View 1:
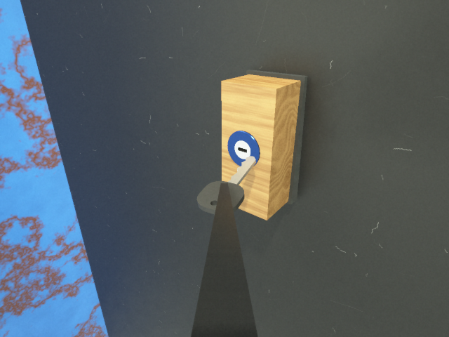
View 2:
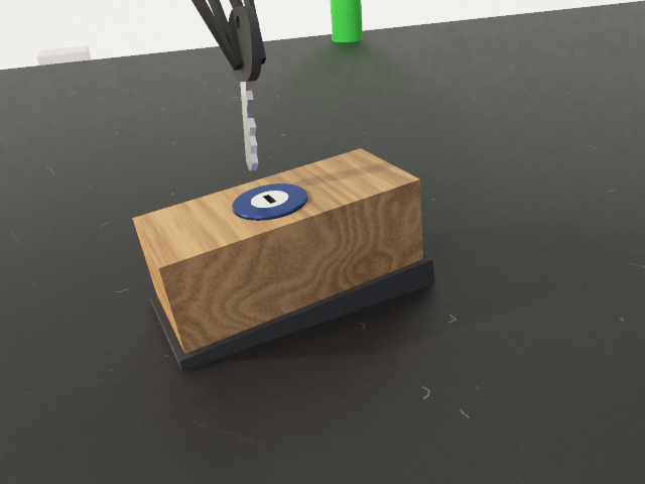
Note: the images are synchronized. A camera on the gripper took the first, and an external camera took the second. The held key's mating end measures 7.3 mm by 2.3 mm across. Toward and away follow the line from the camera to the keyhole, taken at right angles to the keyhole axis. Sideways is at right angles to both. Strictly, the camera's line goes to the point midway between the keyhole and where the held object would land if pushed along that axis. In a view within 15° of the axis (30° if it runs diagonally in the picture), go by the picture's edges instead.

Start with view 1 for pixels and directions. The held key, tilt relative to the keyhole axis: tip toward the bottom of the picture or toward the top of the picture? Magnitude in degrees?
13 deg up

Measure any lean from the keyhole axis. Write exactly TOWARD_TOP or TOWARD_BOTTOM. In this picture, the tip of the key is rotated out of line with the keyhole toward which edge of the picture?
TOWARD_TOP

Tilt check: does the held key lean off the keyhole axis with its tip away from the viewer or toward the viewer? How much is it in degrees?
1 deg away

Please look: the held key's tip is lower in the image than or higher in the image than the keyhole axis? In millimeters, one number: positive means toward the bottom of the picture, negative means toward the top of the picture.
7.8

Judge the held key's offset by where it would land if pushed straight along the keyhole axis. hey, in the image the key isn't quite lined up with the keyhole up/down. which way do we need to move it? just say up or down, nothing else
up

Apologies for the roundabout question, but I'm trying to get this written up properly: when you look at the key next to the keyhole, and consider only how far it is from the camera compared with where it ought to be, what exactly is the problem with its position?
It's too close to the camera

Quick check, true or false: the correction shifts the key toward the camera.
False
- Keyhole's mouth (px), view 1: (242,149)
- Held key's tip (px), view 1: (252,157)
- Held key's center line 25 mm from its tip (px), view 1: (235,179)
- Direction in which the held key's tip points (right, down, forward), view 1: [0.47, -0.53, 0.70]
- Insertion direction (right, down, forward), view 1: [0.61, -0.34, 0.71]
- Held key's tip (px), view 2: (252,170)
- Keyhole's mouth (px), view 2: (269,199)
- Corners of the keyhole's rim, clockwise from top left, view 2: (262,196), (268,194), (277,201), (270,203)
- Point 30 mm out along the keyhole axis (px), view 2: (254,115)
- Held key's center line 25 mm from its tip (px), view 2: (247,98)
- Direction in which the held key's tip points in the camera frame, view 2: [0.03, 0.95, 0.29]
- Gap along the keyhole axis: 6.9 mm
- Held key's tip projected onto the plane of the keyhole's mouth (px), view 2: (256,187)
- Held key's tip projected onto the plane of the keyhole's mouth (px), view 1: (258,154)
